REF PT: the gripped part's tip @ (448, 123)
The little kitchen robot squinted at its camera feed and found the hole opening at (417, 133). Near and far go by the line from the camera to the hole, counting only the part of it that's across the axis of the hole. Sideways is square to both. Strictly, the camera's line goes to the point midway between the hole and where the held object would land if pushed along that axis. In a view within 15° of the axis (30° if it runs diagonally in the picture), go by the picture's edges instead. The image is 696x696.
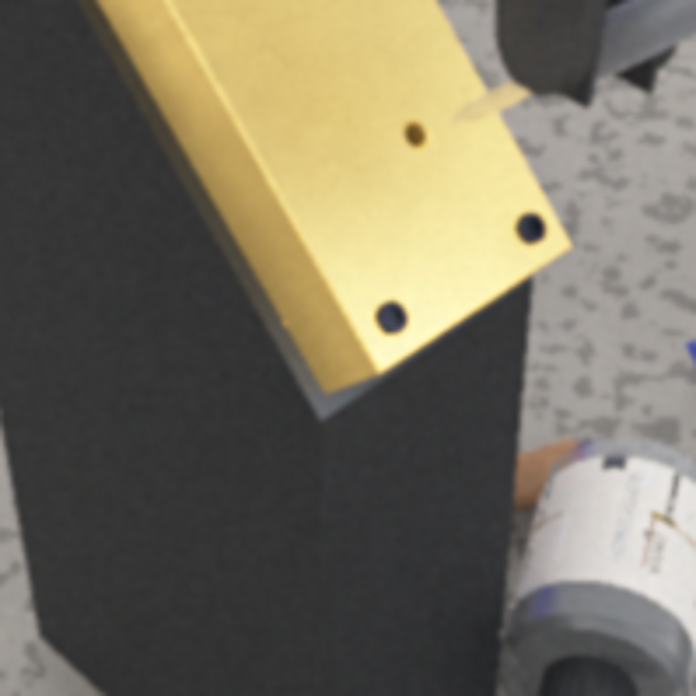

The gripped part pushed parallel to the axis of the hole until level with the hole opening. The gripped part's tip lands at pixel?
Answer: (425, 137)
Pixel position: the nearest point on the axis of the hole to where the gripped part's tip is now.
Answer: (440, 120)
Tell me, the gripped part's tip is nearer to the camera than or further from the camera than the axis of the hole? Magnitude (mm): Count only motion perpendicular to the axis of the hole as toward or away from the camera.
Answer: 0.9 mm further
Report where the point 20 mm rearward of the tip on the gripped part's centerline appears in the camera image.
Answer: (554, 70)
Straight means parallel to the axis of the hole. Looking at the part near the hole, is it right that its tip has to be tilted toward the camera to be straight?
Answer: No
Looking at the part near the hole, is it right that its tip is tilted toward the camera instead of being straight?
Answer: Yes
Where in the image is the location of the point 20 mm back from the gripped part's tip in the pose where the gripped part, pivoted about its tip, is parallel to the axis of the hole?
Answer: (533, 74)
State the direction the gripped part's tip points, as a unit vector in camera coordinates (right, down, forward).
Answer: [-0.62, 0.20, 0.76]
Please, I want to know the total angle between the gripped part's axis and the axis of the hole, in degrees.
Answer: 11
